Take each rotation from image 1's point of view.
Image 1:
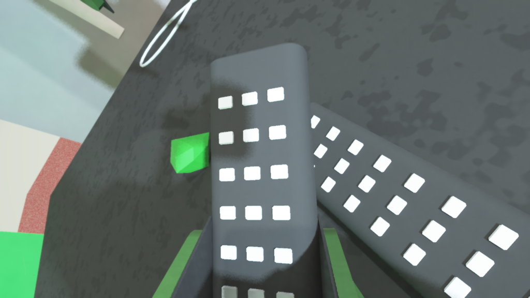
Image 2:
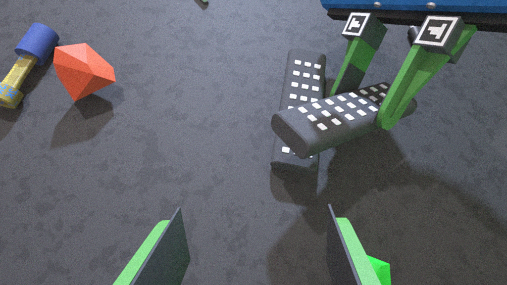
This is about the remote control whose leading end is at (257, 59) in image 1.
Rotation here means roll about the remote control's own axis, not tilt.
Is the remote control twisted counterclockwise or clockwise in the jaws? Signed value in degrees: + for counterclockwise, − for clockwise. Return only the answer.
15
